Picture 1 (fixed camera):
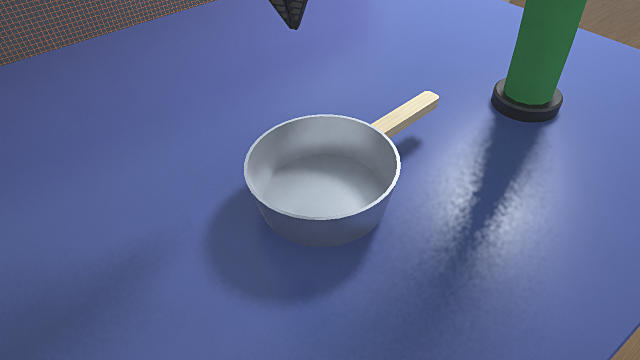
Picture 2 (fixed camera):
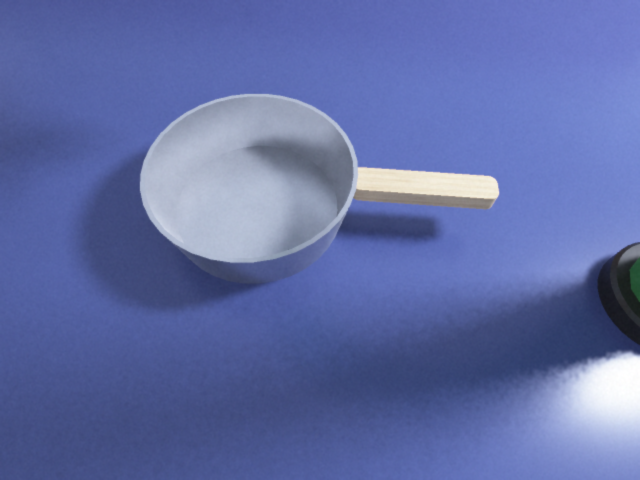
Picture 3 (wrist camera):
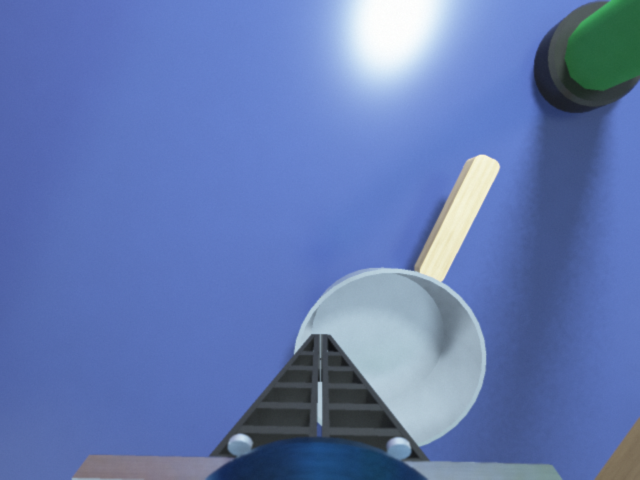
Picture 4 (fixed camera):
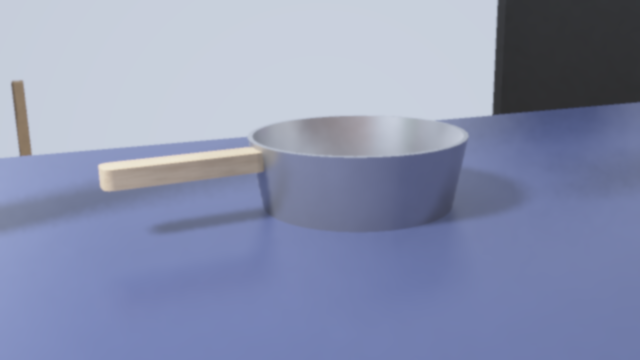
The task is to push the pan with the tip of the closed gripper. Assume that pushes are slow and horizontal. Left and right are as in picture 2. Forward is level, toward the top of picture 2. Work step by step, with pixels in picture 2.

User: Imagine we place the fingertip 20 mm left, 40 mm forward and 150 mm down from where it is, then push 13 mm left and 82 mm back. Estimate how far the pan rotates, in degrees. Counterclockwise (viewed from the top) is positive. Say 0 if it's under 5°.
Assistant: Center of mass: (263, 195)
Path: (293, 103) to (275, 167)
Looking along the push, its line passes 2 mm left of the center of mass.
That leaves almost no lever to turn it.
Answer: 0
